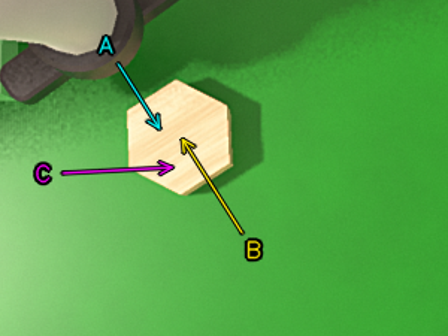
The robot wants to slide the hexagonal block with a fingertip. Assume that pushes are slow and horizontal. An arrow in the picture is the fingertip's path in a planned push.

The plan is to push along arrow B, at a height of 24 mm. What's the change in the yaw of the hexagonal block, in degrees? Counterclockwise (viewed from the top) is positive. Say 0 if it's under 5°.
0
